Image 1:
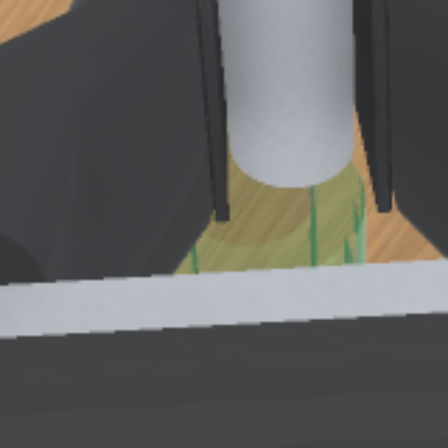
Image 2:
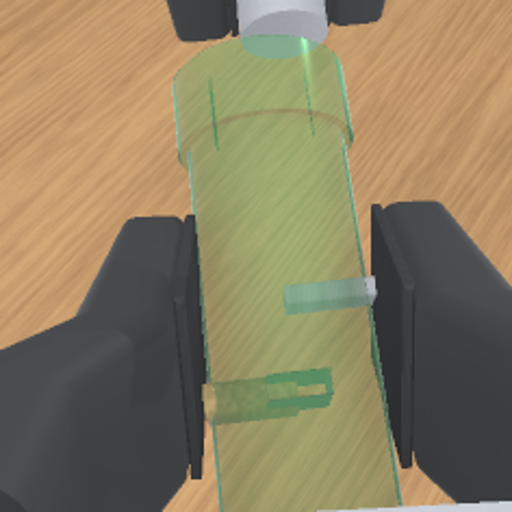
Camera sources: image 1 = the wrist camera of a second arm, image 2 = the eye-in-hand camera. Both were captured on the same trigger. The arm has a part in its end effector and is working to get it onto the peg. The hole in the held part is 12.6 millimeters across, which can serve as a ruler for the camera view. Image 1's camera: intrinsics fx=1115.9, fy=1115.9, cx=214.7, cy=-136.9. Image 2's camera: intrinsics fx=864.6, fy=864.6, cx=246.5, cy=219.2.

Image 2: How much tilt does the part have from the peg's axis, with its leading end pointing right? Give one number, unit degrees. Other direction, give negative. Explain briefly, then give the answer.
Leading end at (257, 80)
50 mm back along its center line: (307, 481)
If it were straight, that would be at (307, 481)
The difference has a component of 0.0 px right
At about 9.15 px/mm, that's 0.0 / 9.15 = 0.0 mm
Its rear end leans asin(0.0 / 50) = 0° that way
Answer: 0
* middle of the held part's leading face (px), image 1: (249, 193)
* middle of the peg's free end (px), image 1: (292, 141)
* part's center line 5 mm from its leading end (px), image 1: (252, 230)
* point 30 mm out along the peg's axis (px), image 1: (302, 350)
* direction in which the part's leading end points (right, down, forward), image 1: [-0.07, -0.87, -0.49]
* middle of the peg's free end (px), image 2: (284, 35)
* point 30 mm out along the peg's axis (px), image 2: (314, 249)
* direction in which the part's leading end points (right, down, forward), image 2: [-0.10, -0.93, 0.35]
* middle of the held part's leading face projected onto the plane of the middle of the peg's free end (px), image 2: (252, 38)
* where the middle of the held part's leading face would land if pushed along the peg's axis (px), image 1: (245, 145)
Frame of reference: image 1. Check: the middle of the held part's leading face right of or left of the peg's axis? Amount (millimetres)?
left, 4.3 mm
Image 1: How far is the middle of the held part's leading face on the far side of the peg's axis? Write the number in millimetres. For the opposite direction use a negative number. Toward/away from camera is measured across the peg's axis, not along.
-0.2
